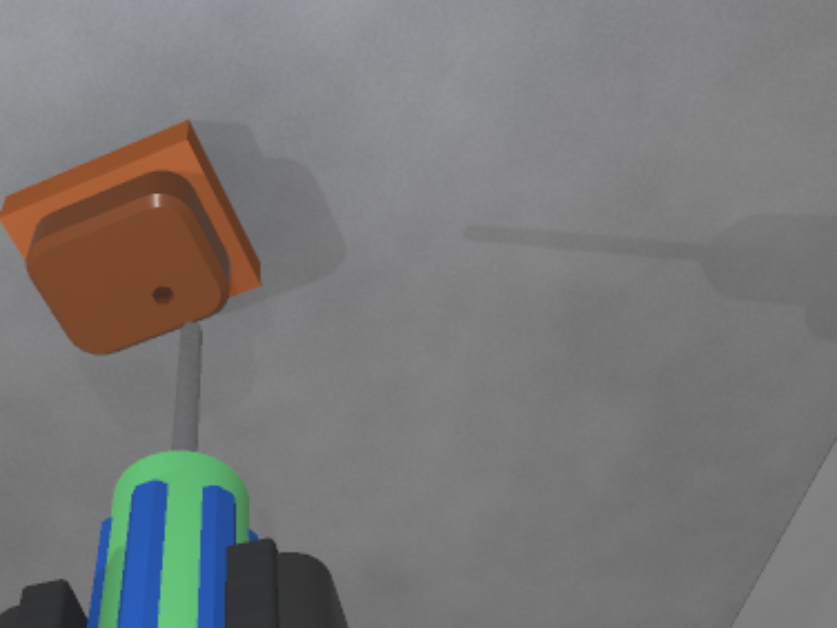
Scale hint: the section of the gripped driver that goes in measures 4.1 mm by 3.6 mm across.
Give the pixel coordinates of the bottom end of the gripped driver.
[191, 329]
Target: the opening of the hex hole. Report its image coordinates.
[163, 295]
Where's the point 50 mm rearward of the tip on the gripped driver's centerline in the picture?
[180, 519]
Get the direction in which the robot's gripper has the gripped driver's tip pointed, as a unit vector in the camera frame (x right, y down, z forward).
[0.00, -0.57, 0.82]
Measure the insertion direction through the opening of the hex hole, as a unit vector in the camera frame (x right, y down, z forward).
[-0.01, -0.57, 0.82]
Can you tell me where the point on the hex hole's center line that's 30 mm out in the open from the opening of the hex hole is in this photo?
[155, 382]
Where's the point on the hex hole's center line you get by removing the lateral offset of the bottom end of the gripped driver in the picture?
[156, 365]
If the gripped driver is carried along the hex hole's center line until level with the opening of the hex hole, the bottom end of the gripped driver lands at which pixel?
[195, 261]
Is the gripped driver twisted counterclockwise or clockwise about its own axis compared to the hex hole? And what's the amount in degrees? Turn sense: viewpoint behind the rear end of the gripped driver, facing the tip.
Unclear from this view: probably between 14° clockwise and 17° counterclockwise. A closer look or another angle would help.
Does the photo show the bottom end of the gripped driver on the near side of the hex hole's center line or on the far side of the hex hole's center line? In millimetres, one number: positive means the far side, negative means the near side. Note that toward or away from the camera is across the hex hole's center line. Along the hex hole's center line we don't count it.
-8.6
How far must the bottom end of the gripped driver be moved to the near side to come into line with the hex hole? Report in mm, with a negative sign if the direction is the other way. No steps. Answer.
-8.6
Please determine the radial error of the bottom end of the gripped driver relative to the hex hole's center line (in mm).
10.4 mm
